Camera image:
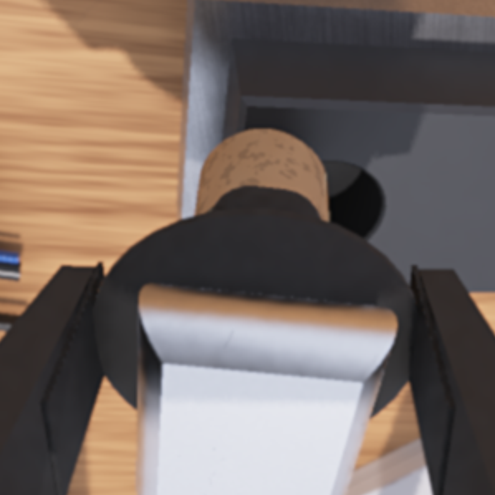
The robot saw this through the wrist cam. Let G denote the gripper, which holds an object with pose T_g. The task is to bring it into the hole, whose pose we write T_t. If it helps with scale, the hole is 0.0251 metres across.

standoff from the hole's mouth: 5 mm
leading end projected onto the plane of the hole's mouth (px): (260, 161)
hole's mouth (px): (321, 213)
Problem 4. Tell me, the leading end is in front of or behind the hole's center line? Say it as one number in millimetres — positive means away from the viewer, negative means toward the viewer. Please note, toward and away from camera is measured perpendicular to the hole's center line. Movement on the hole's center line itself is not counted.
-16
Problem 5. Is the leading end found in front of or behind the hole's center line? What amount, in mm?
in front, 16 mm
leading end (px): (263, 177)
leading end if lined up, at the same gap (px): (324, 229)
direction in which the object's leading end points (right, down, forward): [0.02, -0.70, 0.71]
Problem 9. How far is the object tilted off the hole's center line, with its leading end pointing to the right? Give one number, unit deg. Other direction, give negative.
+7
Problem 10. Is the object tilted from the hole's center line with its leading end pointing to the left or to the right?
right
